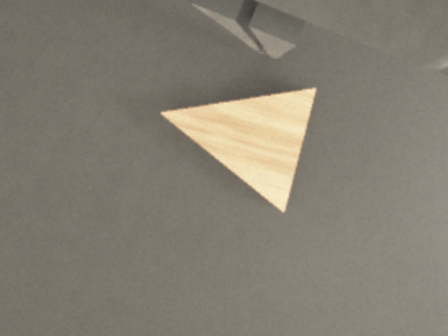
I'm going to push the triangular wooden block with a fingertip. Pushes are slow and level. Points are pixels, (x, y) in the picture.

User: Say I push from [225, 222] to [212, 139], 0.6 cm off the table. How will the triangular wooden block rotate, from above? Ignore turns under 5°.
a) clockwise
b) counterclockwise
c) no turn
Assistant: a
